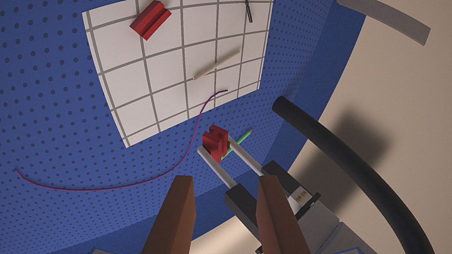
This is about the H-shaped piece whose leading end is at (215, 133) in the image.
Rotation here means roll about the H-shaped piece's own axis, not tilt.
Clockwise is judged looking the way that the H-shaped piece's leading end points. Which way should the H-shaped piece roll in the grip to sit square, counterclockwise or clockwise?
Counterclockwise
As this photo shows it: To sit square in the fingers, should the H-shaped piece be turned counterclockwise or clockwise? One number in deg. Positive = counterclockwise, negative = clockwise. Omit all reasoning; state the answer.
-21.1
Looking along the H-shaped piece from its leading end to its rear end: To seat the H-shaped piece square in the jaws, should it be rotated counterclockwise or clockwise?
Clockwise
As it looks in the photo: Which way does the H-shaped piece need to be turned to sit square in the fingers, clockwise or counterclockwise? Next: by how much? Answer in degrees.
Clockwise, 21.1°
